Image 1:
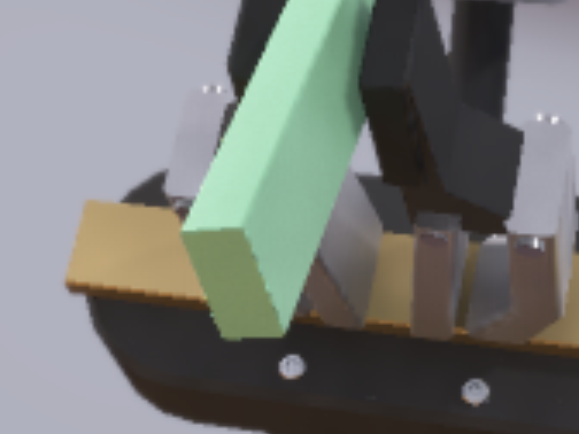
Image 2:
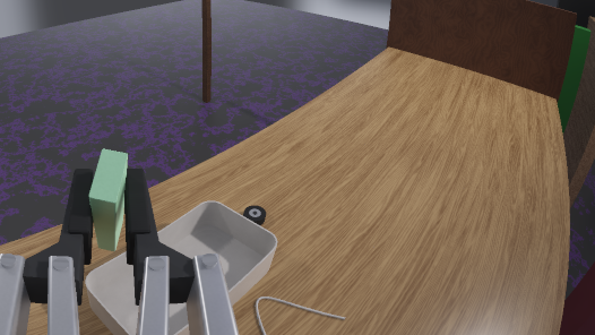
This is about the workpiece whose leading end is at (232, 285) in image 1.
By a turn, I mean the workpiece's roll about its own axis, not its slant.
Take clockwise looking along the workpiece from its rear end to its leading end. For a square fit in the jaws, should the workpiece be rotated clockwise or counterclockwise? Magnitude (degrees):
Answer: 13° counterclockwise
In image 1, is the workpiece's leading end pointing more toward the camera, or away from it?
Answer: toward
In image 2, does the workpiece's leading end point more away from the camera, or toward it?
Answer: away
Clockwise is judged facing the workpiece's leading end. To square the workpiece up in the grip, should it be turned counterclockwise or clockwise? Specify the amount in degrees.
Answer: 13° clockwise
